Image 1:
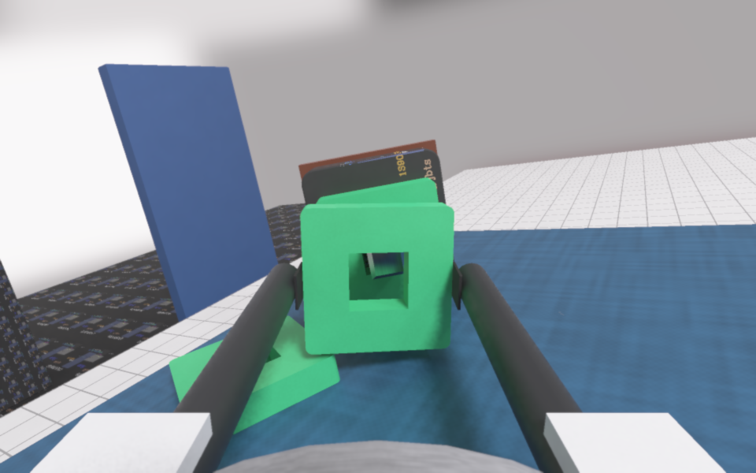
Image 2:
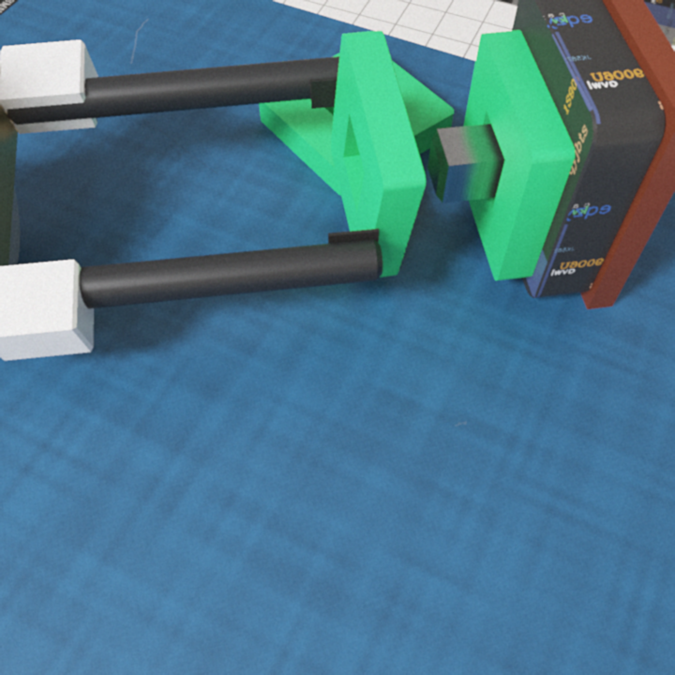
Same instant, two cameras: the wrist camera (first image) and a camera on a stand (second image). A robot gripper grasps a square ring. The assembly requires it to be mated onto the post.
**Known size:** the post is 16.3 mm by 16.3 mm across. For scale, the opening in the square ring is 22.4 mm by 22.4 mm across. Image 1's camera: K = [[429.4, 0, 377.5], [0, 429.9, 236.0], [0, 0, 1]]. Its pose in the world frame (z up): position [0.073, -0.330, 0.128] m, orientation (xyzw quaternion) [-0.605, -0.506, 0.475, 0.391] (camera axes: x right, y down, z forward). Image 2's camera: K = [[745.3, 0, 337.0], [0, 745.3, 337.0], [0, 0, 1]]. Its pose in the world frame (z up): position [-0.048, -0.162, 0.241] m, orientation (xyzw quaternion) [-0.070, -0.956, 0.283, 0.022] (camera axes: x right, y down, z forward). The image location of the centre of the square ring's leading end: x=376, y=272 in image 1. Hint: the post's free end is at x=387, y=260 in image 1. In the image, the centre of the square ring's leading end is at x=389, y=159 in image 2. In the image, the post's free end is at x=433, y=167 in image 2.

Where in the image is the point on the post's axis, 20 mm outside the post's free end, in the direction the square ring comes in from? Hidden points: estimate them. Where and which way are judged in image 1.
x=390, y=275

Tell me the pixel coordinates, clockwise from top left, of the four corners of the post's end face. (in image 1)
x=370, y=249, x=399, y=244, x=403, y=271, x=376, y=276

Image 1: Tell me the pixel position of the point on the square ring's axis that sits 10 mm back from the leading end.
x=378, y=280

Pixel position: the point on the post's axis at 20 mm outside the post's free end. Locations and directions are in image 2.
x=371, y=173

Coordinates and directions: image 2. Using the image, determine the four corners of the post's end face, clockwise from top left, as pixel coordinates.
x=431, y=138, x=440, y=166, x=435, y=194, x=427, y=167

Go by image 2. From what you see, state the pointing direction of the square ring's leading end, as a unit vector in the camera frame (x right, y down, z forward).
[0.98, -0.15, 0.15]

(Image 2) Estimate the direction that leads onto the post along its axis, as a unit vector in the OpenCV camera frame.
[0.99, -0.12, 0.08]

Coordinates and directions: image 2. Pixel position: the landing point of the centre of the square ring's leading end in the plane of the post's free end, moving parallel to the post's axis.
x=429, y=155

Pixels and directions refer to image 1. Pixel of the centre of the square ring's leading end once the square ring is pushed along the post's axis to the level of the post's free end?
x=375, y=263

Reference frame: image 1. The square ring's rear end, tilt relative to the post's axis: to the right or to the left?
Right

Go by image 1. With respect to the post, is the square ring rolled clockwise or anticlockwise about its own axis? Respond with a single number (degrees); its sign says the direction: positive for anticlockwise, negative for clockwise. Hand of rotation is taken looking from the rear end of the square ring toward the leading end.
-10

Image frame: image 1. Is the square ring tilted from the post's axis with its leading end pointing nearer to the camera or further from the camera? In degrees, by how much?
Further, 2°

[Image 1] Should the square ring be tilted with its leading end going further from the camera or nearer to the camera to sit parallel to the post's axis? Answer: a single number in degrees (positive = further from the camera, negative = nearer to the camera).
-2

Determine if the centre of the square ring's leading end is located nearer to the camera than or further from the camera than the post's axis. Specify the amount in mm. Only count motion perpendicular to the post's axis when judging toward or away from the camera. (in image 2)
Further, 4 mm

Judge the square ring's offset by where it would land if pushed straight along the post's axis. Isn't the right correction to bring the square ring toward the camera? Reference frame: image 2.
Yes
